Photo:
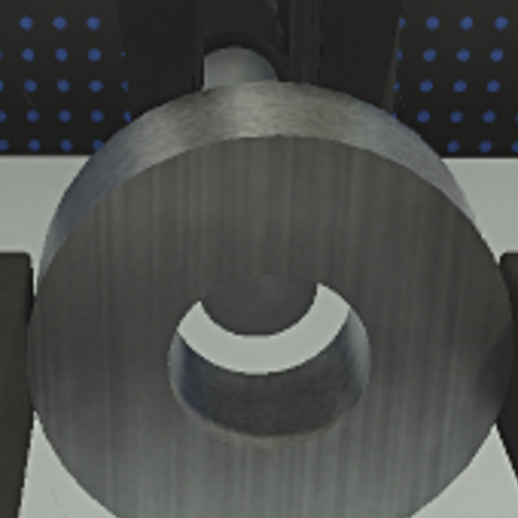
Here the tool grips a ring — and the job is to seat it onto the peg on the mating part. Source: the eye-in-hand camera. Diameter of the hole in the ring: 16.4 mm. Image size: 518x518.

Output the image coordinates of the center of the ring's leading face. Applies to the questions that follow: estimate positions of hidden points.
(260, 293)
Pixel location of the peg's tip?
(257, 287)
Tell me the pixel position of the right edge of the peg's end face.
(317, 279)
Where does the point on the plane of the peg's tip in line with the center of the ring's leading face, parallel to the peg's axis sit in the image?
(258, 281)
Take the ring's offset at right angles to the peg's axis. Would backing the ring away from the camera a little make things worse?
No
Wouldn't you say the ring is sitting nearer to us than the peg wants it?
Yes
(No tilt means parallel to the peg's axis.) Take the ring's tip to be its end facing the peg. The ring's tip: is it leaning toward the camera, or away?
away
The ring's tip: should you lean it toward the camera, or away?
toward
